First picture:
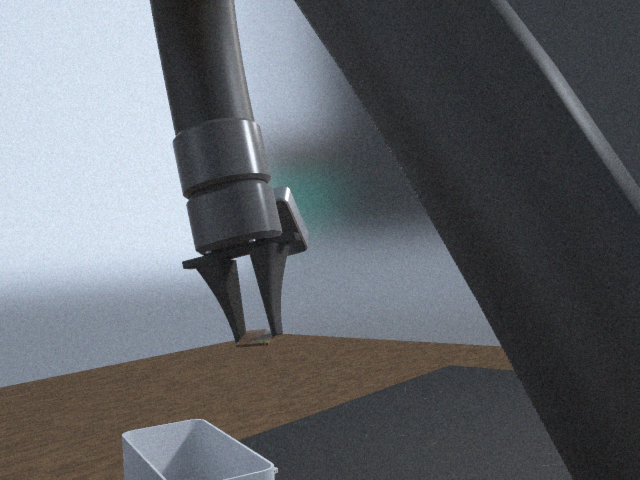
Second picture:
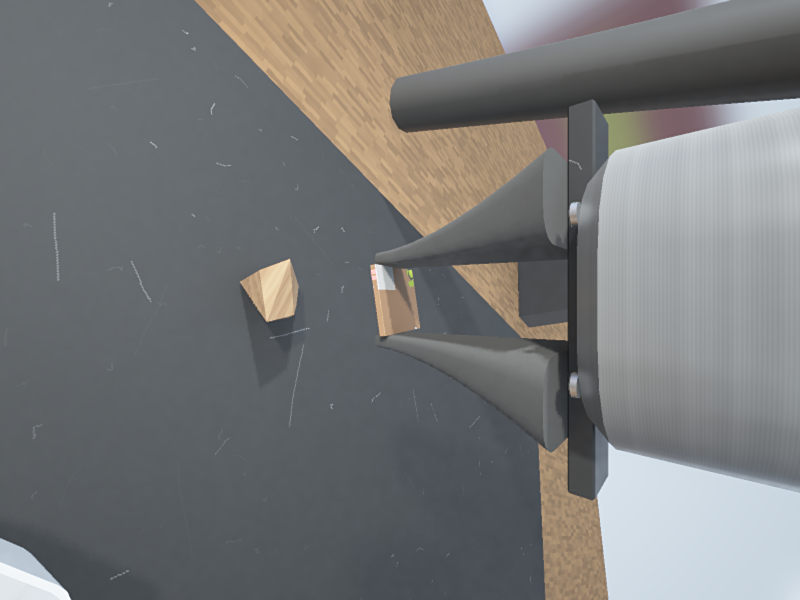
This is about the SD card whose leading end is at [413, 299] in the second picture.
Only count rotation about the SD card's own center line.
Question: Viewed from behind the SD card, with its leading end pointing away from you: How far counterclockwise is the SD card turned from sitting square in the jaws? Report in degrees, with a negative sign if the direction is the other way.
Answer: 8

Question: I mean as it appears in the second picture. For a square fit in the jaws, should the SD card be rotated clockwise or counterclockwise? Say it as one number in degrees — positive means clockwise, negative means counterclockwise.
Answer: 8

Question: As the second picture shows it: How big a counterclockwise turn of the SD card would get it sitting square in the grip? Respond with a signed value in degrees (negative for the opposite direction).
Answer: -8

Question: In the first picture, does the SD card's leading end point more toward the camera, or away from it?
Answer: Toward
